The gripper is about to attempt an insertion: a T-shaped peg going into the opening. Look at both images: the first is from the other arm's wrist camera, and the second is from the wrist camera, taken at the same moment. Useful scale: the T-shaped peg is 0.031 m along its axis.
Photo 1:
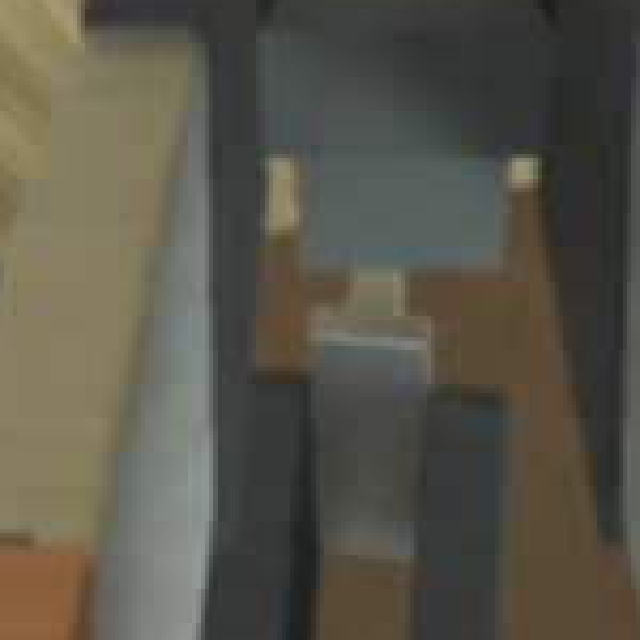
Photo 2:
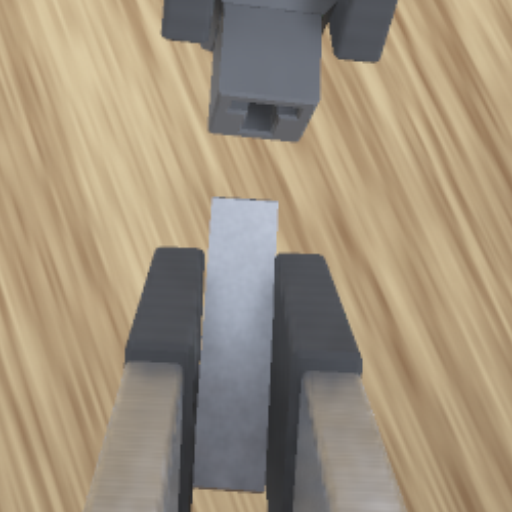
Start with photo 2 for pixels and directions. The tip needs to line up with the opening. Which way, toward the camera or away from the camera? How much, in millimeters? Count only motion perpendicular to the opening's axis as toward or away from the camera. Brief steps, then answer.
Photo 2: tip at (244, 207), opening at (260, 119)
Photo 1: tip at (374, 287), opening at (398, 190)
Let g be the gap along the axis, d the offset away from photo 2's camera, and s the offset to the right in photo 2
s ≈ -1.4 mm
In photo 2 it looks 10.0 mm out along the axis: 0.9 g + 0.43 d = 10.0
In photo 1 it looks 5.9 mm out along the axis: 0.59 g - 0.81 d + 0.08 s = 5.9
Solving: g = 10.9 mm, d = 0.5 mm
=> toward, 0.5 mm
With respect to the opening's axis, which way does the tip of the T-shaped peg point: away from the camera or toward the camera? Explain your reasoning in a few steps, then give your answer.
If it were straight, the T-shaped peg would be seen about 70° from end-on
It's seen about 73° from end-on
Its rear end leans 73 - 70 = 3° away from the camera, so its tip points toward the camera
=> toward
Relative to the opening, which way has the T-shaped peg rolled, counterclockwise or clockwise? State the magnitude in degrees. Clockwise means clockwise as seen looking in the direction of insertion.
counterclockwise, 6°
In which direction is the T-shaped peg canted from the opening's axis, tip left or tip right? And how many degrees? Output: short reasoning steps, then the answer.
Tip at (244, 207)
30 mm back along its center line: (227, 485)
If it were straight, that would be at (228, 484)
The difference has a component of 1.1 px left
At about 9.79 px/mm, that's 1.1 / 9.79 = 0.1 mm
Its rear end leans asin(0.1 / 30) = 0° that way
=> 0°
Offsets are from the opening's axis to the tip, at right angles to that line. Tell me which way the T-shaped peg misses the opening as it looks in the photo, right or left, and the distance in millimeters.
Left, 1.4 millimeters
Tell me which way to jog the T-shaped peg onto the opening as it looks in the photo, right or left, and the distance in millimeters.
Right, 1.4 millimeters
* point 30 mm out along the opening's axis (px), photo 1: (392, 456)
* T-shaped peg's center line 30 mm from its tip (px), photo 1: (373, 504)
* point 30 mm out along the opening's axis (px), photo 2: (247, 377)
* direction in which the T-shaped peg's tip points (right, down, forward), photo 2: [0.07, -0.94, 0.32]
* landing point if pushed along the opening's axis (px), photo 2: (248, 120)
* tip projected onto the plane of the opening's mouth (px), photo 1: (375, 181)
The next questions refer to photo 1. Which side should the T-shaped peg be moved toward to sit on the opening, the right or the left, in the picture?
right
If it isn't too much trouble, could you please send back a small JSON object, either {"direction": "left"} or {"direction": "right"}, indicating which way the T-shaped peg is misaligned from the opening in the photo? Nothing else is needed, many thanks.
{"direction": "left"}
